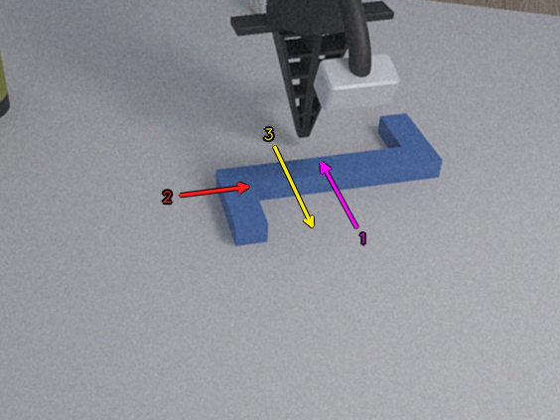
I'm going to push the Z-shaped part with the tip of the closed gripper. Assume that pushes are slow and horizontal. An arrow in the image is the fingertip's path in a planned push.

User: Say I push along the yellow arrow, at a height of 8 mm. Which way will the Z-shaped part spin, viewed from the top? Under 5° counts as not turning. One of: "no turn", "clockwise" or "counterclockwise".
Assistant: counterclockwise
